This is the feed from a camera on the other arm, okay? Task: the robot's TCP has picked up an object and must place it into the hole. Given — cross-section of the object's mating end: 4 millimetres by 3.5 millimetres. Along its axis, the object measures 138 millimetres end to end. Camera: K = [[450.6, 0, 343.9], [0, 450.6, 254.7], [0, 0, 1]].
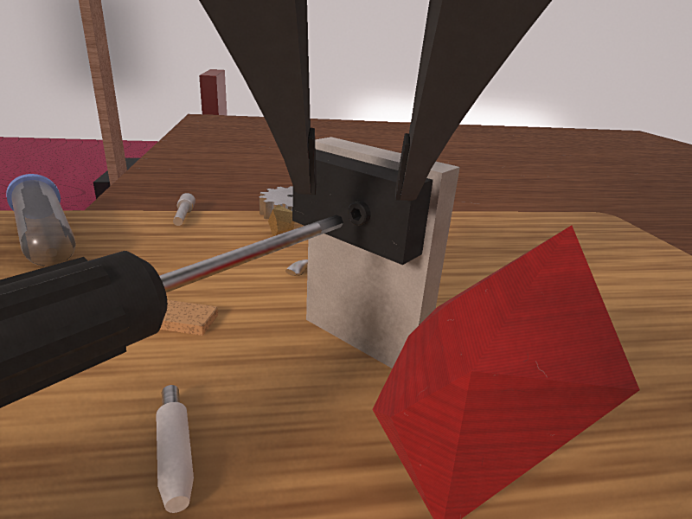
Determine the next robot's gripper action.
It's lined up and straight, so guide it straight in.
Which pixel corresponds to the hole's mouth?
(356, 214)
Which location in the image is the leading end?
(339, 220)
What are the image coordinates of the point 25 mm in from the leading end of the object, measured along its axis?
(277, 242)
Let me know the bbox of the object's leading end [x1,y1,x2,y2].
[334, 214, 343, 226]
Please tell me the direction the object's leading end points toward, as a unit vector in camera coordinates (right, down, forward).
[0.65, -0.29, 0.70]
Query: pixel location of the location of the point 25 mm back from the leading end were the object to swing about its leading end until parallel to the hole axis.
(277, 243)
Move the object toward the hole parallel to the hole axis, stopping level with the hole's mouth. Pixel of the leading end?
(356, 214)
